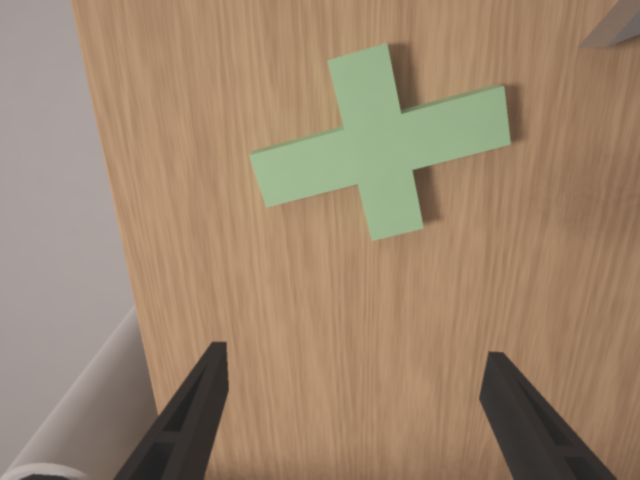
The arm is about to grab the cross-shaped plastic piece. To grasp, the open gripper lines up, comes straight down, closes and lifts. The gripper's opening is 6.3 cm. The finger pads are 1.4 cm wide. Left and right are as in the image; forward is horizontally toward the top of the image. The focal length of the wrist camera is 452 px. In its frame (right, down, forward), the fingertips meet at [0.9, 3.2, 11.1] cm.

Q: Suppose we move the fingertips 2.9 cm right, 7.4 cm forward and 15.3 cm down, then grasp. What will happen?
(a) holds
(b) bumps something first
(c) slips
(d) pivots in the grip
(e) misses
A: b

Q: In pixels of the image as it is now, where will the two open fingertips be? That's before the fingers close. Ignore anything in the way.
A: [336, 48] and [462, 53]

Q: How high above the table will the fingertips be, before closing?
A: 0.4 cm

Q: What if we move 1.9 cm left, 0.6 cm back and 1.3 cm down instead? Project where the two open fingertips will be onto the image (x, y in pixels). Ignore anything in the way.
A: [171, 353] and [397, 361]

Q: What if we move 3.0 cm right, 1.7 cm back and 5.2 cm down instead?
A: [342, 314] and [514, 320]
